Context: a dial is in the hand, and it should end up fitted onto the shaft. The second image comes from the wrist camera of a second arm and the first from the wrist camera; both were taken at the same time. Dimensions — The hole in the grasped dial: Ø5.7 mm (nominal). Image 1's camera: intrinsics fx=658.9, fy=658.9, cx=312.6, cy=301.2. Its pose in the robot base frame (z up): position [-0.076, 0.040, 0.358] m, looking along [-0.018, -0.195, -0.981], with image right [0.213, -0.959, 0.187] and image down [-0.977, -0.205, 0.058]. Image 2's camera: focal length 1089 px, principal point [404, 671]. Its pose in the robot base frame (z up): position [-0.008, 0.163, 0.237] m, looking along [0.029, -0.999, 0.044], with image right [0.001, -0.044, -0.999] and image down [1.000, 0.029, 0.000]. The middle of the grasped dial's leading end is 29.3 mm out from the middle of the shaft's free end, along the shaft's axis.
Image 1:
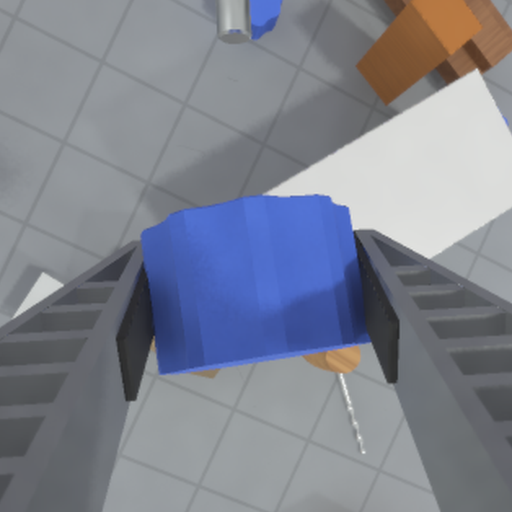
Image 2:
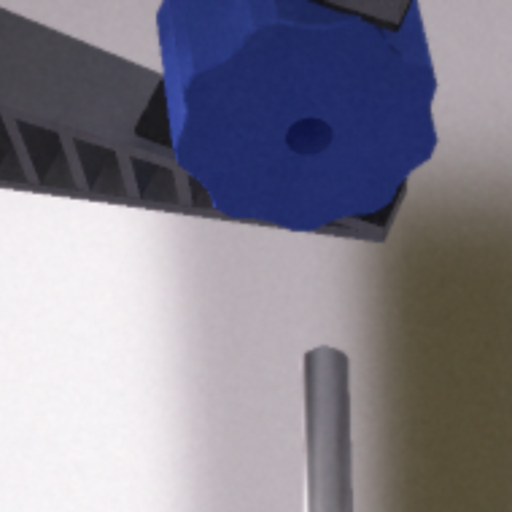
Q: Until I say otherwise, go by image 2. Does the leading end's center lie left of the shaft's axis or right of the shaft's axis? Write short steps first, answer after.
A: Leading end at [309, 136], shaft at [324, 357]
Gap along the axis ≈ 29.3 mm
Pushed straight on, it lands at [313, 358]
Its miss has a component of 11.0 px left
Scale that way ≈ 8.86 px/mm
Offset = 11.0 / 8.86 = 1.2 mm
Final answer: left
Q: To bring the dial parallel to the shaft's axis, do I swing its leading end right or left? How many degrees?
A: 7 degrees left
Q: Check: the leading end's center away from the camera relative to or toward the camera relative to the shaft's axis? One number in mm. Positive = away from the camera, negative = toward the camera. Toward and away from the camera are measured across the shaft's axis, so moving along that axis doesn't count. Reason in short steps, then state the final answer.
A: Image 2: leading end at [309, 136], shaft at [324, 357]
Image 1: leading end at [246, 224], shaft at [234, 38]
Let g be the gap along the axis, d the offset away from image 2's camera, and s the offset to the right in image 2
s ≈ -1.2 mm
In image 2 it looks 25.3 mm out along the axis: 0.87 g - 0.5 d = 25.3
In image 1 it looks 0.2 mm across the axis (right is positive): 1.0 d + 0.02 s = 0.2
Solving: g = 29.2 mm, d = 0.2 mm
Final answer: +0.2
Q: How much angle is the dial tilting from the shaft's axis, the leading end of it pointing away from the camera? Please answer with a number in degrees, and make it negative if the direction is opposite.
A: -5
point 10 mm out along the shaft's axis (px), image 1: [238, 102]
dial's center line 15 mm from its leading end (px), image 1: [260, 318]
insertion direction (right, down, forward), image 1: [-0.05, -1.00, -0.02]
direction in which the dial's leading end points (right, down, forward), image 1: [-0.16, -0.98, 0.10]
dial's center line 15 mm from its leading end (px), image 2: [292, 42]
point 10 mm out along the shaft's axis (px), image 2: [323, 278]
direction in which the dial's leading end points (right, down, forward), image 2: [0.17, 0.93, -0.31]
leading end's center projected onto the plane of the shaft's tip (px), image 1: [235, 35]
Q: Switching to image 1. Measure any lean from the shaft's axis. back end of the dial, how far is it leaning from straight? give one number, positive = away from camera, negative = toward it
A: -7°
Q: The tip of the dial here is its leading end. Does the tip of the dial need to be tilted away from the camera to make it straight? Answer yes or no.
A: no
